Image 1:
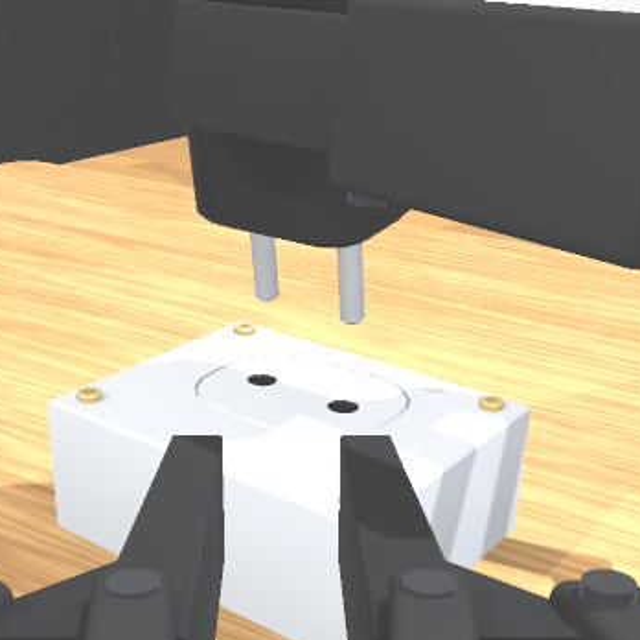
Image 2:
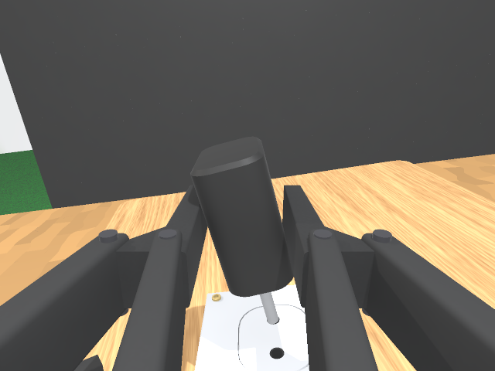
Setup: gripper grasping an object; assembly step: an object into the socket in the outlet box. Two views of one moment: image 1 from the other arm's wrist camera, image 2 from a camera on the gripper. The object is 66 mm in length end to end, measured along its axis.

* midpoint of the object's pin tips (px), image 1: (308, 308)
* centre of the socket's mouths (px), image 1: (301, 392)
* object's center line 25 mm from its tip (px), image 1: (300, 173)
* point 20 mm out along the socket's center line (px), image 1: (304, 291)
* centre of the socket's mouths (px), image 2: (275, 335)
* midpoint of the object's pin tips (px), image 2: (271, 304)
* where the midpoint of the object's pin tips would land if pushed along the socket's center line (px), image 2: (275, 337)
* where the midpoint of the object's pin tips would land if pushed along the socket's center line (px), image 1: (306, 394)

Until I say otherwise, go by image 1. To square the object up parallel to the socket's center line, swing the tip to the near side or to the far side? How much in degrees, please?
6° to the near side

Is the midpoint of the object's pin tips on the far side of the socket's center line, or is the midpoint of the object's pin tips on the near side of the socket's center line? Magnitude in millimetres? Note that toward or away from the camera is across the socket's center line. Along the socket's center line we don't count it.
1 mm to the near side

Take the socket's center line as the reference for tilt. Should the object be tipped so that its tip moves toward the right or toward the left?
Its tip should move toward the left.

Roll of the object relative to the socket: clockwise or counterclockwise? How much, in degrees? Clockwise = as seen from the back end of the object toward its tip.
0°
